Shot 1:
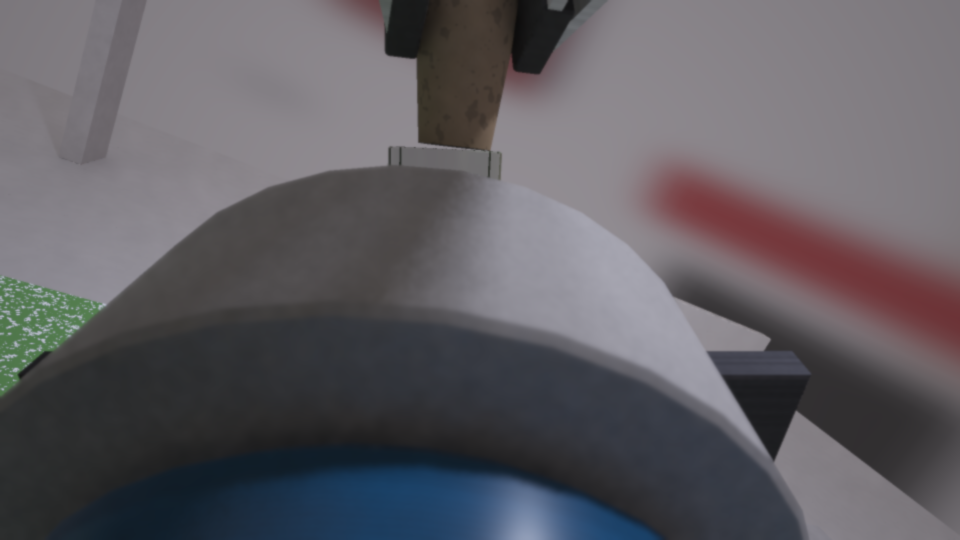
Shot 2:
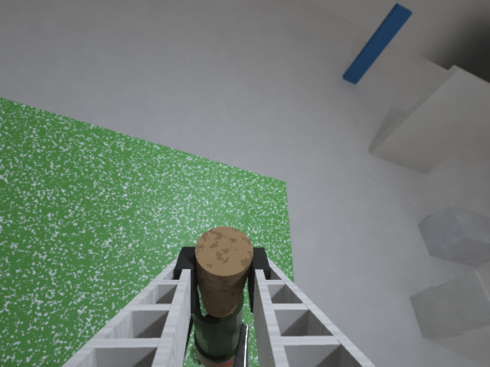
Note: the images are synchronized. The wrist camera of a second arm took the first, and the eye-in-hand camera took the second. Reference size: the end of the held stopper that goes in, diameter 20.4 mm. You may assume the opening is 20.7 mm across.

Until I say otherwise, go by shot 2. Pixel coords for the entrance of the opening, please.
(216, 296)

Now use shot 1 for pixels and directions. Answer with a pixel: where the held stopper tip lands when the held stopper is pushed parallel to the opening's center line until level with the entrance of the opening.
(454, 149)

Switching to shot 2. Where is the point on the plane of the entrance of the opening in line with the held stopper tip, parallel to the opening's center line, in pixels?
(220, 300)

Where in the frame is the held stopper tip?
(220, 300)

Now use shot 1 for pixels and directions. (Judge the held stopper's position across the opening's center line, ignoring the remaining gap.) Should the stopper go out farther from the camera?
Yes

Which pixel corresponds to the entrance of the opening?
(445, 149)

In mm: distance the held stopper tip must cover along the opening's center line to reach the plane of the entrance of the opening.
0.6 mm

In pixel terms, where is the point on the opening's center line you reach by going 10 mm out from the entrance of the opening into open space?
(447, 102)

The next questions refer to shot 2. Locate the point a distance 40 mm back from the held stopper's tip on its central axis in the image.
(224, 251)

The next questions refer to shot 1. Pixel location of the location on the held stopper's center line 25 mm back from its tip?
(465, 26)

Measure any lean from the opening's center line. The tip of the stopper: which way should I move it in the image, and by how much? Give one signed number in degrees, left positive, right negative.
-3°

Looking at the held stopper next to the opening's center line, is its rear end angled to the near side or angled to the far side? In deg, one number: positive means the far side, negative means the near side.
1

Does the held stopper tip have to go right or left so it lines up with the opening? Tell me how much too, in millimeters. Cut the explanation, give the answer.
Left, 1.9 mm

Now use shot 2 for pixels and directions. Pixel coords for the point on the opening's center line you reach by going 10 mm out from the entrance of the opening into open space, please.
(216, 286)

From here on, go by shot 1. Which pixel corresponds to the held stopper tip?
(454, 146)
